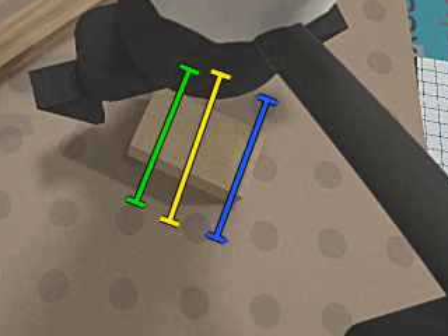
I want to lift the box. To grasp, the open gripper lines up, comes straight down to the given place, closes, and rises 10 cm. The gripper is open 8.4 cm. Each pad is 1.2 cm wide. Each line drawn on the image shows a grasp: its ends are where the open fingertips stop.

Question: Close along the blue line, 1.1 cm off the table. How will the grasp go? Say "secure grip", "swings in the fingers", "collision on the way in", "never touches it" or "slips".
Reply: secure grip
